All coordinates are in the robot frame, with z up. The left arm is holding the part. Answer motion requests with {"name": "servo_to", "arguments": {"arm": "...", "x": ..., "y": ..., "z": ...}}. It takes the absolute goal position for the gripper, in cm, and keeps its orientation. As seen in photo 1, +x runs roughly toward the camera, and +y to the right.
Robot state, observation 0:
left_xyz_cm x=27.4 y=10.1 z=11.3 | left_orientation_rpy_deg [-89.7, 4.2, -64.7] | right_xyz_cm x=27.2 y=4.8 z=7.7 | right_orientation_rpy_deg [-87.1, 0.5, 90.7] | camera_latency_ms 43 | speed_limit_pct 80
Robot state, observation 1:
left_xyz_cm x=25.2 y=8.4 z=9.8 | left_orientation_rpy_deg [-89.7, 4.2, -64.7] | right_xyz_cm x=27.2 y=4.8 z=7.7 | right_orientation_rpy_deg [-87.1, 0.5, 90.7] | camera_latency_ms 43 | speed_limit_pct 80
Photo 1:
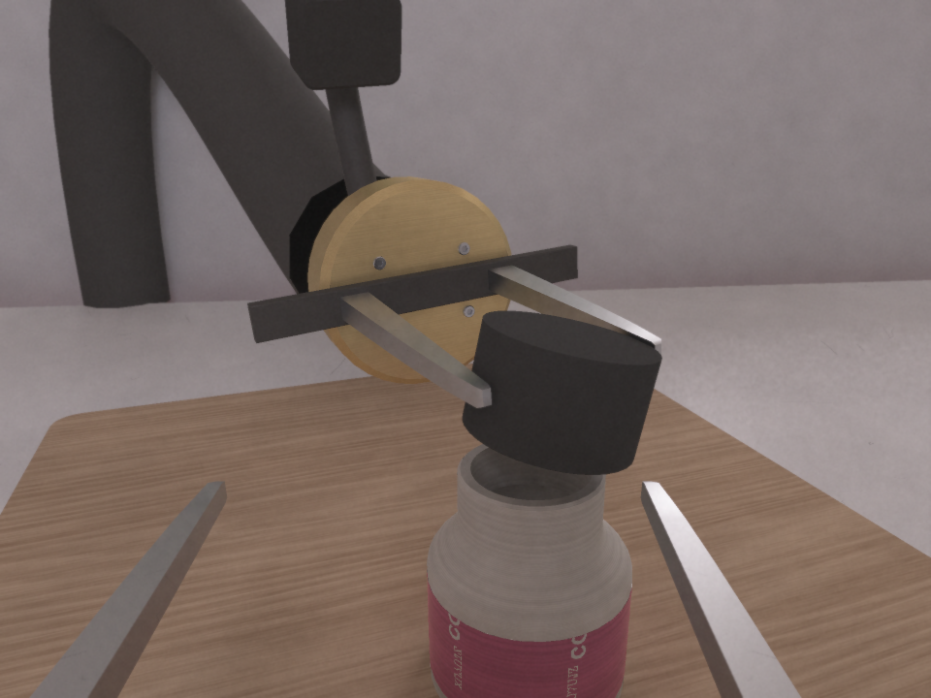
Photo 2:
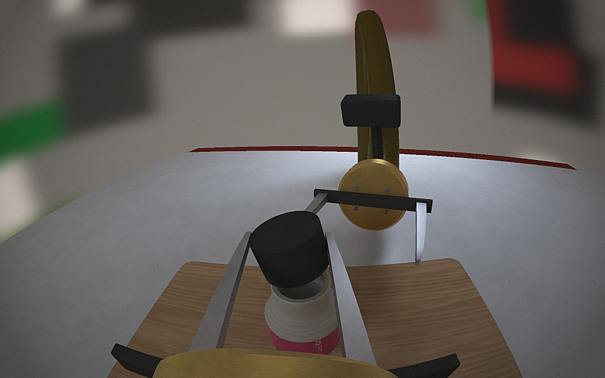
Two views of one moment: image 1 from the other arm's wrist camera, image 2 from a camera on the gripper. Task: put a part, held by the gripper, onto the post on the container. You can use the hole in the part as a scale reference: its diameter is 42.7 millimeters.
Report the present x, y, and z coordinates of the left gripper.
x=25.2 y=8.4 z=9.8

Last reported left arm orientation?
[-89.7, 4.2, -64.7]

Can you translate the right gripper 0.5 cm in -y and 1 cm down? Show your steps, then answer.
Now at x=27.2 y=4.8 z=7.7
Move by x=0.0 y=-0.5 z=-1.0
x: 27.2 + 0.0 = 27.2
y: 4.8 - 0.5 = 4.3
z: 7.7 - 1.0 = 6.7
Answer: {"name": "servo_to", "arguments": {"arm": "right", "x": 27.2, "y": 4.3, "z": 6.7}}

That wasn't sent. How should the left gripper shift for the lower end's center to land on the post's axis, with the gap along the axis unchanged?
{"name": "servo_to", "arguments": {"arm": "left", "x": 24.8, "y": 8.0, "z": 9.8}}
